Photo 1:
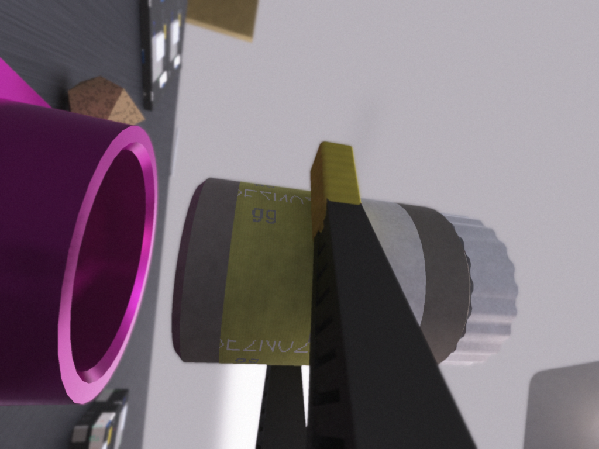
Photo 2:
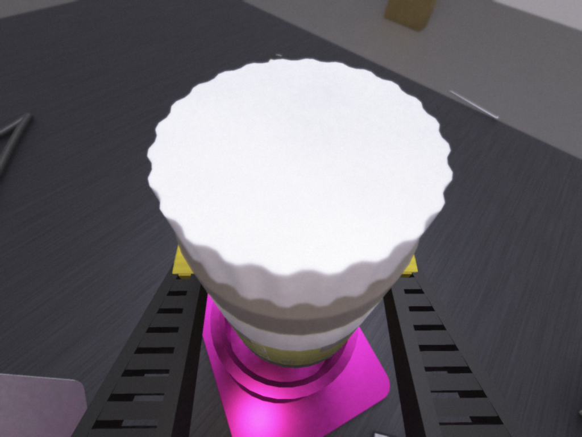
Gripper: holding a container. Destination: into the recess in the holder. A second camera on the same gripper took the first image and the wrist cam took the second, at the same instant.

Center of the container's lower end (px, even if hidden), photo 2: (294, 299)
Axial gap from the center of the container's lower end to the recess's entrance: 15.0 mm
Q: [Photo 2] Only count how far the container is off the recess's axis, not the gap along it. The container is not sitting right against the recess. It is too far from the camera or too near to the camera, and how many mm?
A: Too far from the camera, by 0.7 mm.
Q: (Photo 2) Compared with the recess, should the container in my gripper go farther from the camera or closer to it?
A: It should go closer to the camera.
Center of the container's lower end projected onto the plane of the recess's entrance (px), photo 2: (290, 311)
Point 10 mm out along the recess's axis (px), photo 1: (171, 260)
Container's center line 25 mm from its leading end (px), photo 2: (294, 272)
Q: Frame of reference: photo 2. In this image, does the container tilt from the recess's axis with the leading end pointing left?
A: No
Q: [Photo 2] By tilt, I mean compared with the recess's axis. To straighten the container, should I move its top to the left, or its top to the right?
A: Top to the right
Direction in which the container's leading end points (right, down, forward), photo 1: [-0.98, -0.11, -0.18]
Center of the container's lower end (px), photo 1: (192, 264)
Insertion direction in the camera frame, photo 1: [-0.95, -0.14, -0.27]
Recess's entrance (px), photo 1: (126, 255)
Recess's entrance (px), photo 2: (285, 312)
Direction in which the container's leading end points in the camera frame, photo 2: [0.00, 0.55, 0.83]
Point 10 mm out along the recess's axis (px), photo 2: (287, 304)
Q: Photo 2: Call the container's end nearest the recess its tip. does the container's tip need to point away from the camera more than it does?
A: no
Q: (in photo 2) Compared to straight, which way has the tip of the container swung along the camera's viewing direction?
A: Away from the camera
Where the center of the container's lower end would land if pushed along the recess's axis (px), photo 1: (127, 258)
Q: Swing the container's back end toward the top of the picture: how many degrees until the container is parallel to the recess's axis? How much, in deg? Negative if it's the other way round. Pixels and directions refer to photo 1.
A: -1
